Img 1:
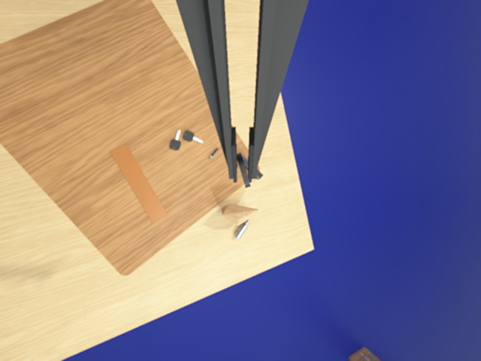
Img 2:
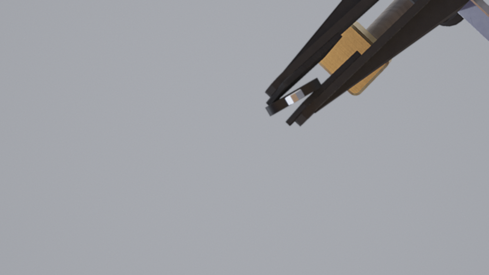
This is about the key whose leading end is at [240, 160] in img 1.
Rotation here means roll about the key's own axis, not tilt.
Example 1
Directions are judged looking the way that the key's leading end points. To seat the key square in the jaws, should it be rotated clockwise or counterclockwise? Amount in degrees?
Clockwise, 16 deg
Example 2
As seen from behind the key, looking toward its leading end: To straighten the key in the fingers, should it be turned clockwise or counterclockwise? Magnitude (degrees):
Clockwise, 16 deg
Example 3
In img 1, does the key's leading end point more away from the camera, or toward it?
Away
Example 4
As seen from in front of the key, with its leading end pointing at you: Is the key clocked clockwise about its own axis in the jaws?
Yes
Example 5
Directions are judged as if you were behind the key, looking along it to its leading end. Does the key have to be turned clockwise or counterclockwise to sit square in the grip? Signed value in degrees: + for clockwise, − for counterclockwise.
+16
